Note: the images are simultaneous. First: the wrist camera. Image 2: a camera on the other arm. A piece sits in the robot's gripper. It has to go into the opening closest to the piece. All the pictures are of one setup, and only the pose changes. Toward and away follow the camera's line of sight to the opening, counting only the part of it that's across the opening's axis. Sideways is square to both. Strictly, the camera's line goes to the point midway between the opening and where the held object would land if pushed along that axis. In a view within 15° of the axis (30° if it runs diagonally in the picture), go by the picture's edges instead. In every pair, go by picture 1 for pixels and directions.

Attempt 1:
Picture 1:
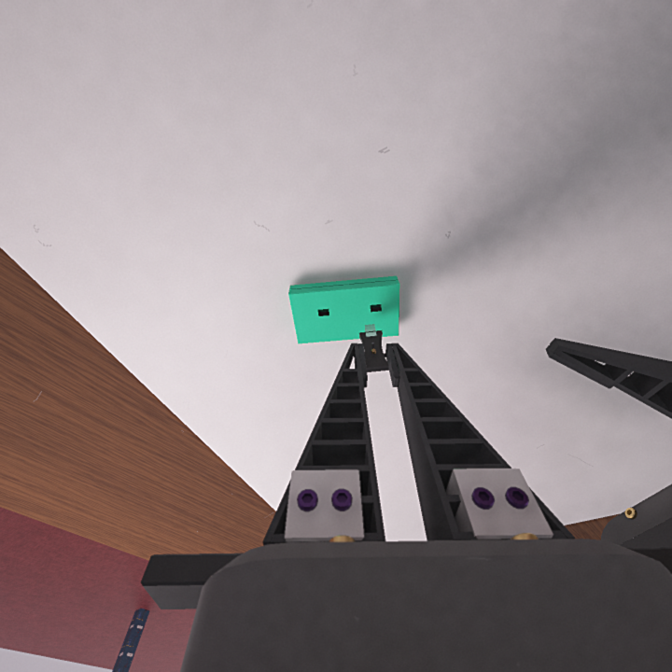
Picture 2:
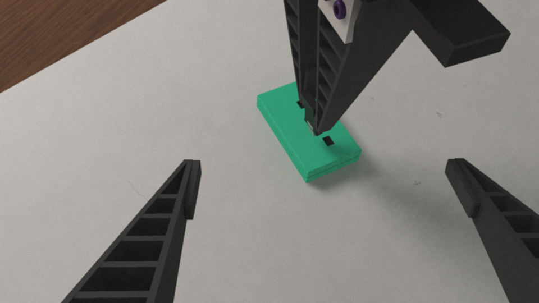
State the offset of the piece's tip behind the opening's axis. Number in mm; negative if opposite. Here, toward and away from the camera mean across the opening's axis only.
5.6
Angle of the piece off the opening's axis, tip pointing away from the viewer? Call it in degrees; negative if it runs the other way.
-11
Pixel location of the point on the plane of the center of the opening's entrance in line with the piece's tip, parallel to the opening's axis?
(368, 319)

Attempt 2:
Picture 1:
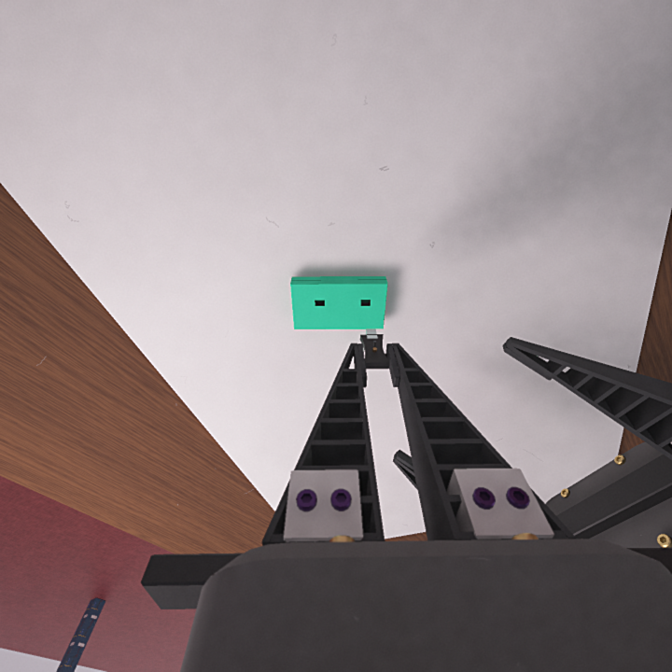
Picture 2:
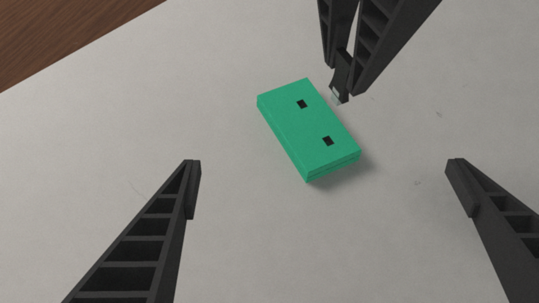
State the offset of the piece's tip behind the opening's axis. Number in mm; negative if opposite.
0.0
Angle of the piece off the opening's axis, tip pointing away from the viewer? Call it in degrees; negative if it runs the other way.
0
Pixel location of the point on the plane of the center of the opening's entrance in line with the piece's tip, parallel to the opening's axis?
(365, 302)

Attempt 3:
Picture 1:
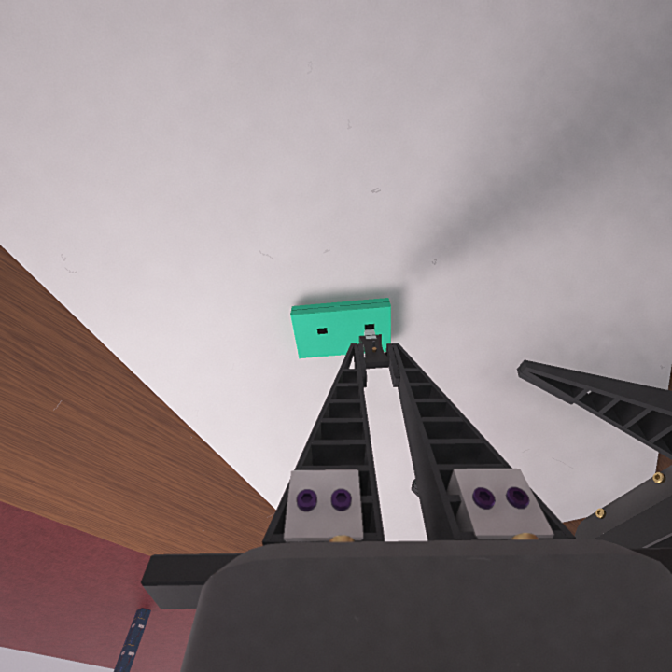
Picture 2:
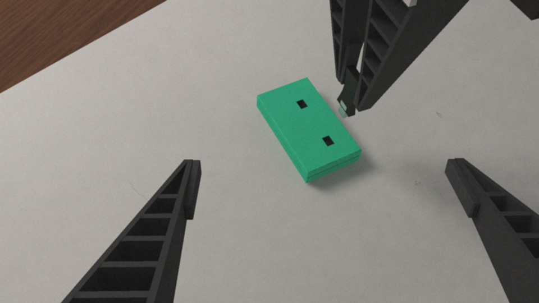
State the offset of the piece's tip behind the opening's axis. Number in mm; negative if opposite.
-6.8
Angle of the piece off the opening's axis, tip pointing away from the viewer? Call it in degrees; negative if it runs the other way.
2
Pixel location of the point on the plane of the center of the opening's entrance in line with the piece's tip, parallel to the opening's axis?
(366, 316)

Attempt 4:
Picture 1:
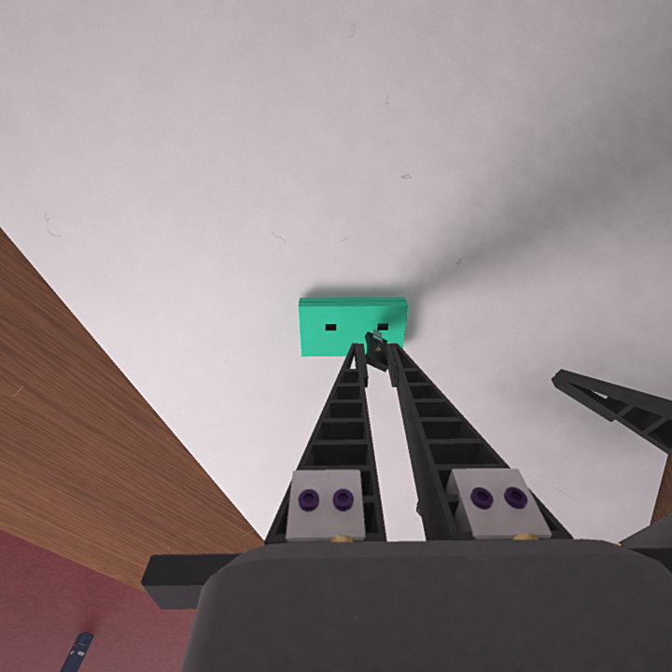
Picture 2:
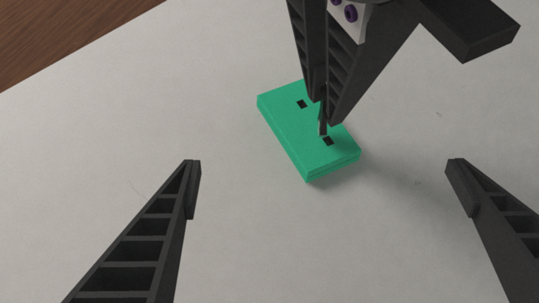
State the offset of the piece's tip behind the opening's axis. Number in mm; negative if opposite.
1.0
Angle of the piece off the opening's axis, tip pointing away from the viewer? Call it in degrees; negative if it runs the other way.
2
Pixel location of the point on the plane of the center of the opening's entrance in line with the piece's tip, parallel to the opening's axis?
(375, 330)

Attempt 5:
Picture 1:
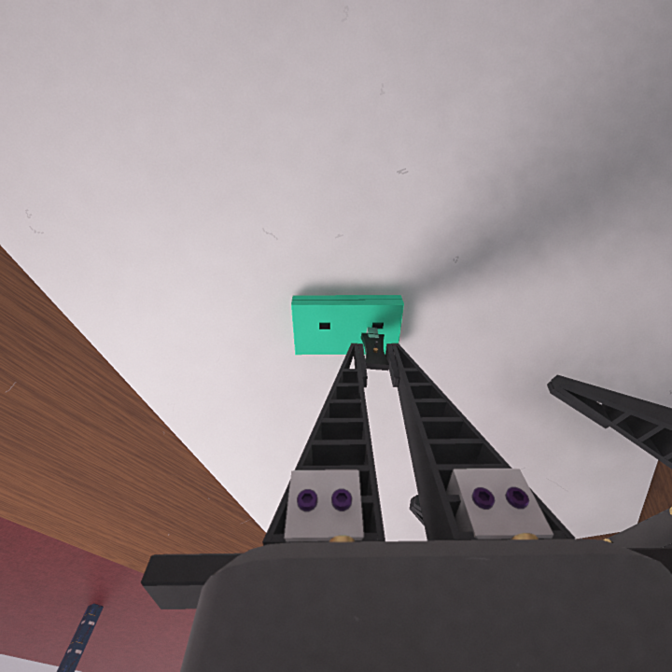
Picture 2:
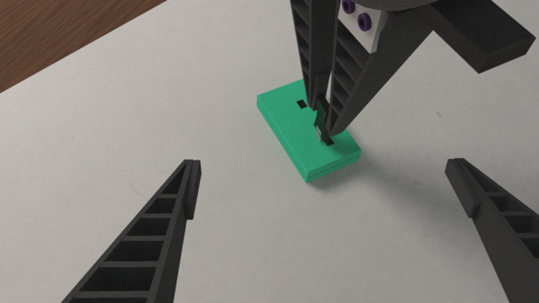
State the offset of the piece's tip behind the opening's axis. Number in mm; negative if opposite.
1.6
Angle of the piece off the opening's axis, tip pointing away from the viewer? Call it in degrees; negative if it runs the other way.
-3
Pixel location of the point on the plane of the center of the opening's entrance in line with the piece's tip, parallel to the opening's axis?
(371, 329)

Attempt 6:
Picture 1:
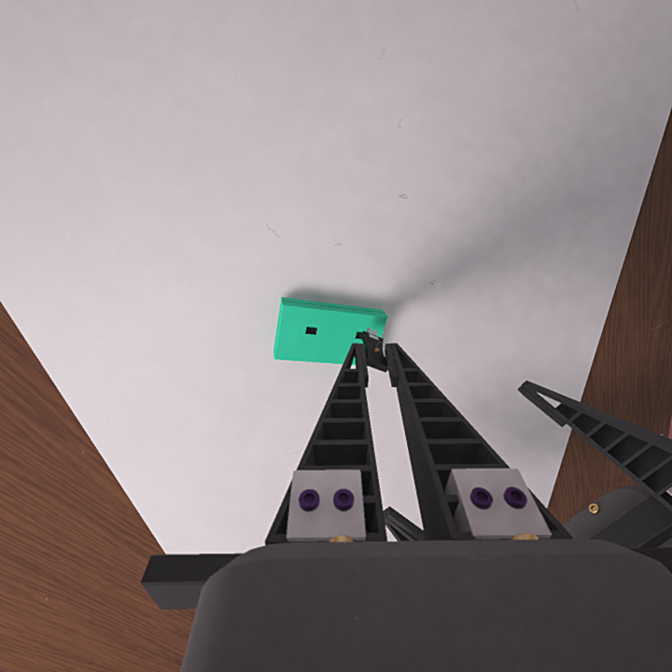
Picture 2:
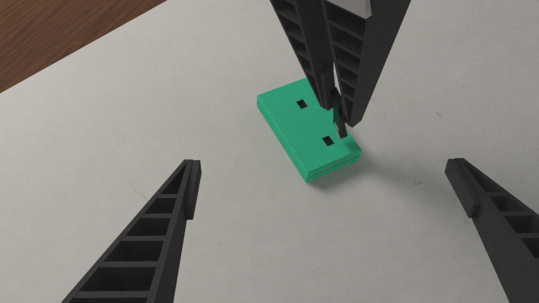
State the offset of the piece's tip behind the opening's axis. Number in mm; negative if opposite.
-1.8
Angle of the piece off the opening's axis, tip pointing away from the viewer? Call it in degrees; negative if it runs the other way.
0
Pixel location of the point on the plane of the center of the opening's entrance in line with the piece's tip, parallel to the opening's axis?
(368, 327)
